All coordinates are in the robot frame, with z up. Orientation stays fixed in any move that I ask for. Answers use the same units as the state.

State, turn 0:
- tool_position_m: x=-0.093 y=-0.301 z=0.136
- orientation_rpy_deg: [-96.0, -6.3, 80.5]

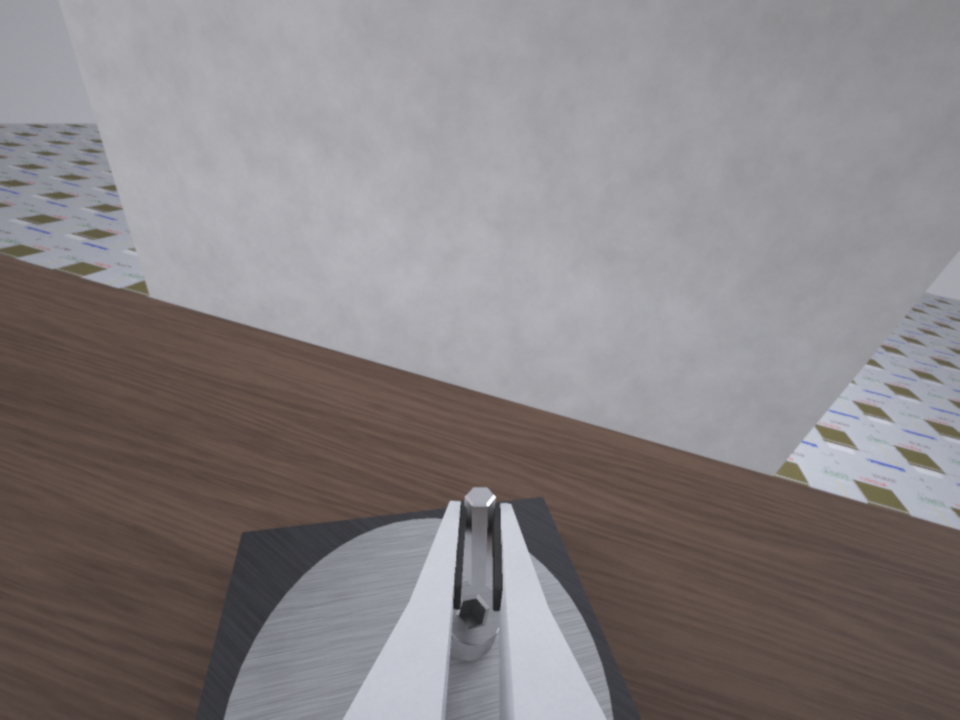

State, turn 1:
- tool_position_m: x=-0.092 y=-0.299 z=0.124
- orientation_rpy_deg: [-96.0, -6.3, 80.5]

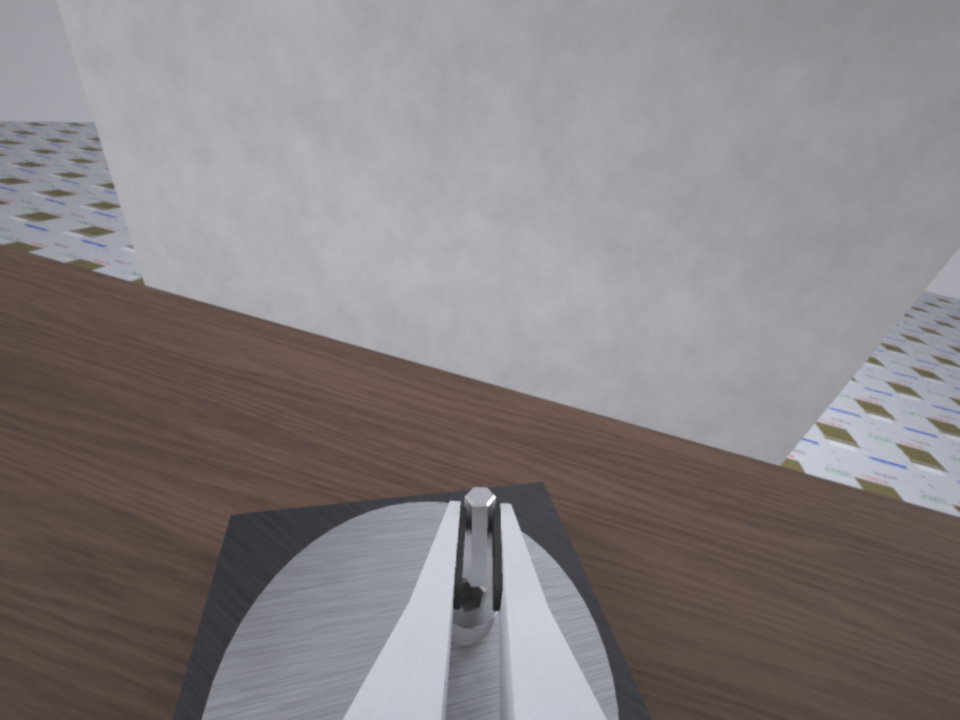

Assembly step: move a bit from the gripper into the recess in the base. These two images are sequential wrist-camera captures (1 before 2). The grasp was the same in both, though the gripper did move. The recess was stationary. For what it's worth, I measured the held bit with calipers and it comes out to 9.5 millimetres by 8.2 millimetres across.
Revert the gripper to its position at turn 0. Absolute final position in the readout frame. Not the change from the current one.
x=-0.093 y=-0.301 z=0.136
